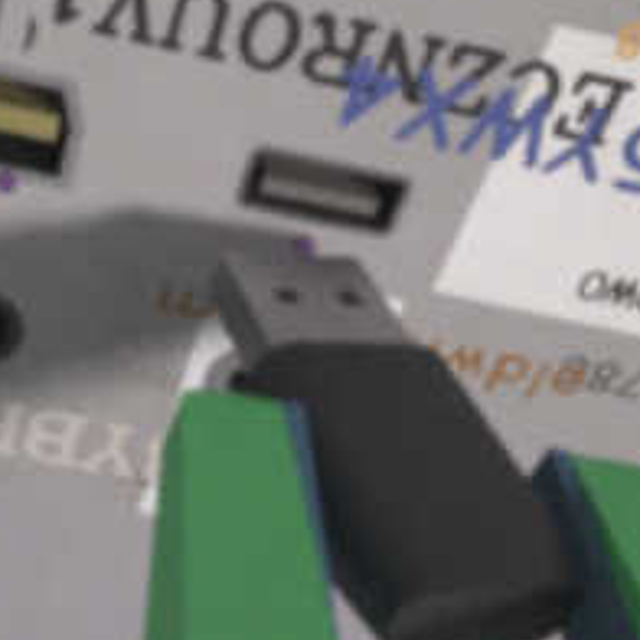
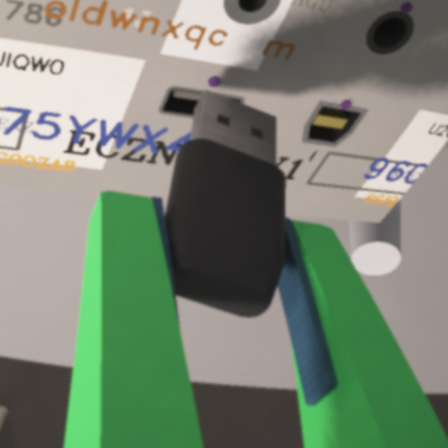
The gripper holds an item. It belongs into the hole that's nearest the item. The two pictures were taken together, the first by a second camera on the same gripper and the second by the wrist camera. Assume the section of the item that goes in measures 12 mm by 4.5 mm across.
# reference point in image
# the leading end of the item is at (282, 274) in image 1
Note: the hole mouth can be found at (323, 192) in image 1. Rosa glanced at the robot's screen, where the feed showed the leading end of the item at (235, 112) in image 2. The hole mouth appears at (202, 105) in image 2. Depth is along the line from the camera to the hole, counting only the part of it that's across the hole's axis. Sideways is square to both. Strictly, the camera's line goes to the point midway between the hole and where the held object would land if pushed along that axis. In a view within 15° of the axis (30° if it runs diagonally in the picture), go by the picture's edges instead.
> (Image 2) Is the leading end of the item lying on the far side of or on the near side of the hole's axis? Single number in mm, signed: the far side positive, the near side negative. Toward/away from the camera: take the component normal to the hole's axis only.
-2.4

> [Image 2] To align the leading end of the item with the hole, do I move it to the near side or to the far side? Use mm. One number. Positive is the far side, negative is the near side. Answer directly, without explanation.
2.4

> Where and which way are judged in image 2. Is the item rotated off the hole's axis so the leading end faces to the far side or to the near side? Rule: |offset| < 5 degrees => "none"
far side

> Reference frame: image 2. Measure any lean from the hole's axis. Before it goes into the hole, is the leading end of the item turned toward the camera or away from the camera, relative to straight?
away
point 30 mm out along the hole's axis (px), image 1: (372, 450)
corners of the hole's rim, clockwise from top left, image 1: (258, 150), (407, 183), (386, 232), (241, 201)
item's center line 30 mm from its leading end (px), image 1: (458, 577)
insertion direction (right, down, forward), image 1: [0.06, -0.57, 0.82]
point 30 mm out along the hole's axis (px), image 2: (243, 262)
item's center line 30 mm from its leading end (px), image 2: (220, 272)
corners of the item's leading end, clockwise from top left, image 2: (205, 88), (277, 116), (264, 136), (194, 109)
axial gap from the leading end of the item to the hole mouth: 6.1 mm
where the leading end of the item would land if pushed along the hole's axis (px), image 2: (227, 86)
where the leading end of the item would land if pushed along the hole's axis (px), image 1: (276, 232)

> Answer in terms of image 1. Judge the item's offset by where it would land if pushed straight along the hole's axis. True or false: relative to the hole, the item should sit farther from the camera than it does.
False

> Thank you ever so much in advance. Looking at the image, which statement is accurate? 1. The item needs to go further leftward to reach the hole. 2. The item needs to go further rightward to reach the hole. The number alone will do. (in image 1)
2

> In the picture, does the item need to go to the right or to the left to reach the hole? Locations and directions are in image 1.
It needs to go to the right.

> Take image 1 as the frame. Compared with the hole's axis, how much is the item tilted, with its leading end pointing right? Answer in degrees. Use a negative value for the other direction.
-15.7
